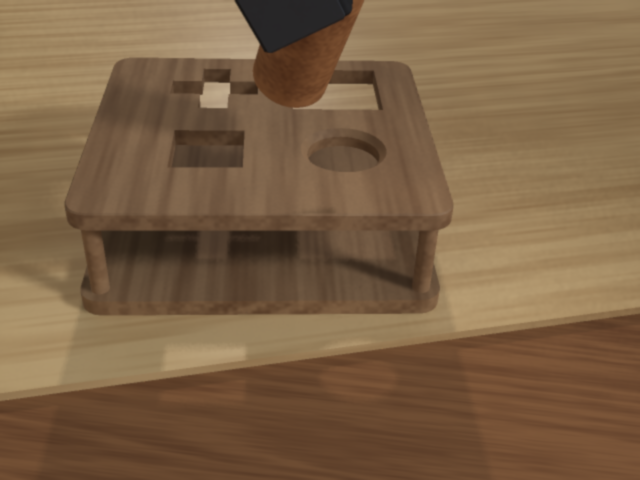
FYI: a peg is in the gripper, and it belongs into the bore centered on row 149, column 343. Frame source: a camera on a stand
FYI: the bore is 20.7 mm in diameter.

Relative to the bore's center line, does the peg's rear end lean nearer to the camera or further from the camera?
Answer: nearer
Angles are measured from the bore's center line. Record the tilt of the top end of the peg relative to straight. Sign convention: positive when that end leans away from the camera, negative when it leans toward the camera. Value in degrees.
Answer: -25°
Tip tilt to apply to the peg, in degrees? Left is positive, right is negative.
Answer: -13°
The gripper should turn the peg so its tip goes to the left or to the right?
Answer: So the tip goes to the right.
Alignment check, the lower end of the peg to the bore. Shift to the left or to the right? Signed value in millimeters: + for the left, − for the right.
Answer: -15.6
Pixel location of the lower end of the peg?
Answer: [290, 76]
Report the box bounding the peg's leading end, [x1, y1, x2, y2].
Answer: [252, 46, 326, 107]
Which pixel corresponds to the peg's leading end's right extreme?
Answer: [326, 83]
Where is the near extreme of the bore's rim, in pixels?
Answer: [344, 168]
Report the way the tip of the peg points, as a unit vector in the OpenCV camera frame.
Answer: [-0.26, 0.45, 0.85]
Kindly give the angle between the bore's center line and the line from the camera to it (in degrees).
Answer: 60°
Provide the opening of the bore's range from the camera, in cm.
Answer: 22.9 cm
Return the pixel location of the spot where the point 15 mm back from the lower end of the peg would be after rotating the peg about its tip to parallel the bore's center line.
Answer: [290, 22]
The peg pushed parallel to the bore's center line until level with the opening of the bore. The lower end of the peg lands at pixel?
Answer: [289, 145]
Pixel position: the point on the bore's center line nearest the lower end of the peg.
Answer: [348, 80]
